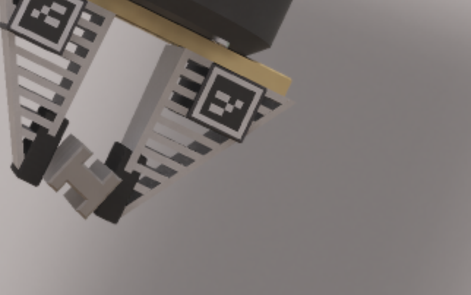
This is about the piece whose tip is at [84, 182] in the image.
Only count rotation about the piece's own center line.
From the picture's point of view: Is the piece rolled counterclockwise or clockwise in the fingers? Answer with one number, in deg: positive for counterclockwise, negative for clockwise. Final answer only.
-18

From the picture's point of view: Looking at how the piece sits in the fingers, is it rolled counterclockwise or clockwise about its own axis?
Clockwise

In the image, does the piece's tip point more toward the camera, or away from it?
Toward

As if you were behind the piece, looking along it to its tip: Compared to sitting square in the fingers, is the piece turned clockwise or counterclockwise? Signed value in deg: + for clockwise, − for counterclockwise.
-18

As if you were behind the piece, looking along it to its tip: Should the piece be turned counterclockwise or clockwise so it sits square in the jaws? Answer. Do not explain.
Clockwise
